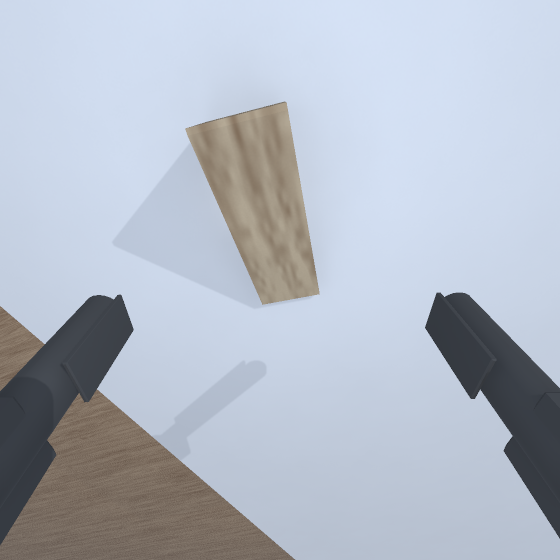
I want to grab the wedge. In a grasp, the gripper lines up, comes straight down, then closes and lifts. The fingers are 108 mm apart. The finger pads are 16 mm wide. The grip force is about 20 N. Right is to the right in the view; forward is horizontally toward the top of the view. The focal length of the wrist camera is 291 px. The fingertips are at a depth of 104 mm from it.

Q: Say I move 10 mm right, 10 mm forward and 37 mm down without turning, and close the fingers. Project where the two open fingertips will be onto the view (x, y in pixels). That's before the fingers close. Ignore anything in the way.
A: [180, 242] and [420, 241]

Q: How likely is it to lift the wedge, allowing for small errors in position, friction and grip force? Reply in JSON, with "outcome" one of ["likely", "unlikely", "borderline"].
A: {"outcome": "borderline"}

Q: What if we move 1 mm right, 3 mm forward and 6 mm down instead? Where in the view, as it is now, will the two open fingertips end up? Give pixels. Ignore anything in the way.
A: [134, 296] and [426, 294]
